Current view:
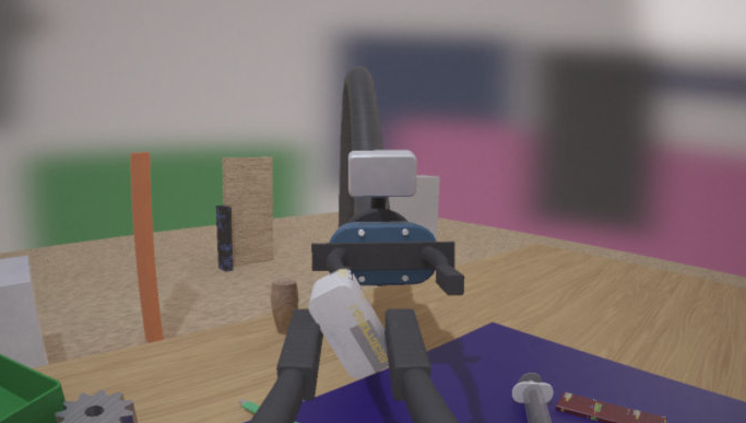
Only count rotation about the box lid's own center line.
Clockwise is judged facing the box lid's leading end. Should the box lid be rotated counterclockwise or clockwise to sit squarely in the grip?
Counterclockwise
